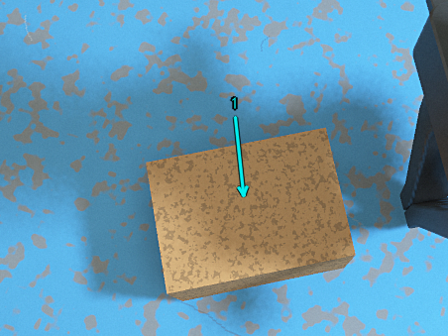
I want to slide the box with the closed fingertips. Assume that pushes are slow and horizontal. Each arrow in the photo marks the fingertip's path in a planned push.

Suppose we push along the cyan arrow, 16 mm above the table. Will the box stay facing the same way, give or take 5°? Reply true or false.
true
